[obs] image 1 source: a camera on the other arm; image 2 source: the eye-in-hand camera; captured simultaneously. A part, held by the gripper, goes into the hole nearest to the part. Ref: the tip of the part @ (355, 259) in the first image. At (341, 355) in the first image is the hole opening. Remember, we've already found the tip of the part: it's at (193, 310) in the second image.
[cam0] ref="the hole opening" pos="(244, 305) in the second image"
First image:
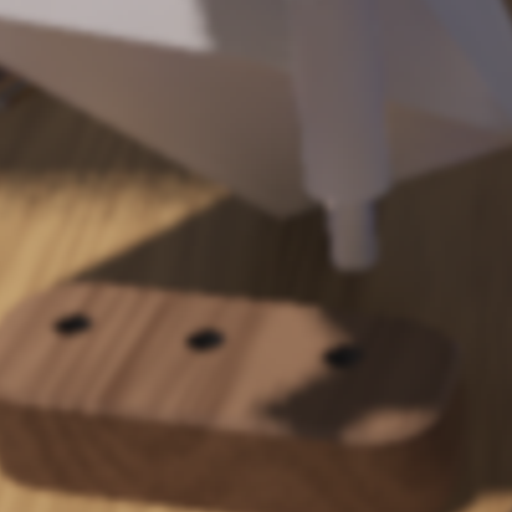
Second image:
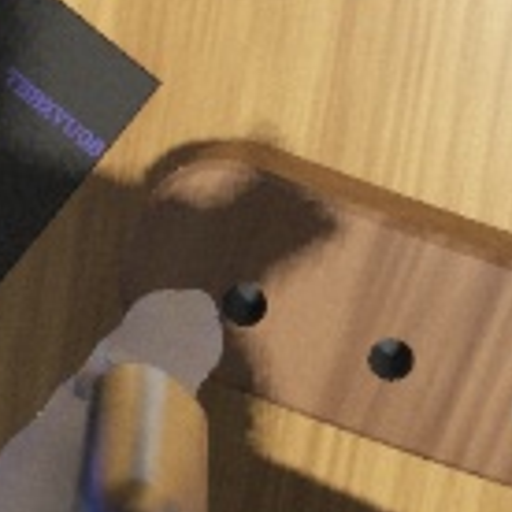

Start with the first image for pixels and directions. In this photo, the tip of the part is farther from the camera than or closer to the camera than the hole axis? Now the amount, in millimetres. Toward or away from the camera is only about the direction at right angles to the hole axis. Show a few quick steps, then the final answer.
The first image: leading end at (355, 259), hole at (341, 355)
The second image: leading end at (193, 310), hole at (244, 305)
Let g be the gap along the axis, d the offset away from the first image's camera, and s the offset to the right in the first image
s ≈ 3.0 mm
In the first image it looks 12.1 mm out along the axis: 0.82 g + 0.57 d = 12.1
In the second image it looks 3.7 mm out along the axis: 0.31 g + 0.81 d + 0.49 s = 3.7
Solving: g = 17.5 mm, d = -3.9 mm
So: Closer, 3.9 mm
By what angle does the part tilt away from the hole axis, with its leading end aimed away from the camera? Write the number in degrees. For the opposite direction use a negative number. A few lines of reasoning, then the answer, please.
If it were straight, the part would be seen about 58° from end-on
It's seen about 59° from end-on
Its rear end leans 59 - 58 = 1° farther from the camera, so its leading end points closer to the camera
So: -1
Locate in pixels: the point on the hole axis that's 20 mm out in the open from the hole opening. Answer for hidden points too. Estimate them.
(329, 226)
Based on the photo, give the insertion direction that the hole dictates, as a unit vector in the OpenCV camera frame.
[0.02, 0.75, 0.66]
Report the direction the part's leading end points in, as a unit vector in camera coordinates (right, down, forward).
[0.03, 0.76, 0.65]
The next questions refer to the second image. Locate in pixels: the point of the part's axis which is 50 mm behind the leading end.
(75, 464)
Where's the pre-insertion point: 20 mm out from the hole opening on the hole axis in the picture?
(214, 350)
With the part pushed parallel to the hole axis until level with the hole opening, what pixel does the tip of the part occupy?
(221, 274)
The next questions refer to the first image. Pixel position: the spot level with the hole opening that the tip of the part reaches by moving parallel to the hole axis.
(365, 370)
